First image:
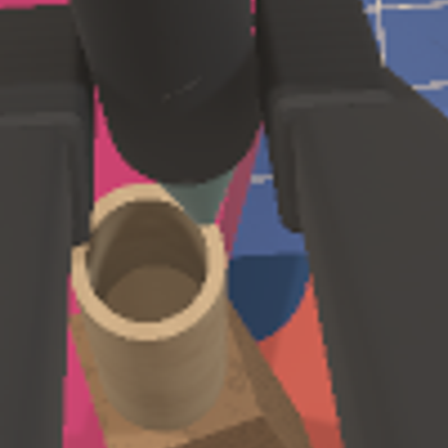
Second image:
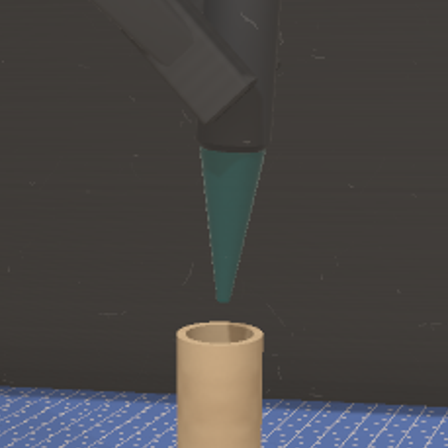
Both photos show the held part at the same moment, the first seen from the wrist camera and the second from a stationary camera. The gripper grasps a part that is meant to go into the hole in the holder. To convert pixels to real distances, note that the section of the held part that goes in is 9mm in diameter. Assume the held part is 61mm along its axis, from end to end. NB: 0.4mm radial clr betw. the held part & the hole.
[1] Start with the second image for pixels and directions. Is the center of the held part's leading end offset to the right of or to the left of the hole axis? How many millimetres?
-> 0.5 mm right
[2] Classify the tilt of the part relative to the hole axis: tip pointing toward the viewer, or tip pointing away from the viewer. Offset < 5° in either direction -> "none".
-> none
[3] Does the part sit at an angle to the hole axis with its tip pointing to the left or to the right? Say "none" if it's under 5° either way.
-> none
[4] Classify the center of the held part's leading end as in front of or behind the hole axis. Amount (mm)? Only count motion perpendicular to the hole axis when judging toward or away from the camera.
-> 5.0 mm in front
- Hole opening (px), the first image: [147, 259]
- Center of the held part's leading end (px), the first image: [204, 215]
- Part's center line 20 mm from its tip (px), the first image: [186, 122]
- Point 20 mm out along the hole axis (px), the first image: [136, 187]
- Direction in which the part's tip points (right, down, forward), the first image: [0.10, 0.52, 0.85]
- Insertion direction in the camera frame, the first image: [0.04, 0.49, 0.87]
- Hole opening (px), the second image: [219, 333]
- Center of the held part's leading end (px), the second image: [223, 300]
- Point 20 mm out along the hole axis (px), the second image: [220, 196]
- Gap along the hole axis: 6.2 mm
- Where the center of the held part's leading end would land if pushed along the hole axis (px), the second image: [223, 343]
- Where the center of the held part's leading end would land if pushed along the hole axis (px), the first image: [205, 237]
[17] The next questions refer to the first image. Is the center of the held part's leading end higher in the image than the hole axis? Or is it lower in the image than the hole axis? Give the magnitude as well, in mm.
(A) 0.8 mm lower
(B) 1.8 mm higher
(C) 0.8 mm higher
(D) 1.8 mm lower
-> B
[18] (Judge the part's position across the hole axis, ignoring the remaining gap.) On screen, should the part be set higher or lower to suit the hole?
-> lower
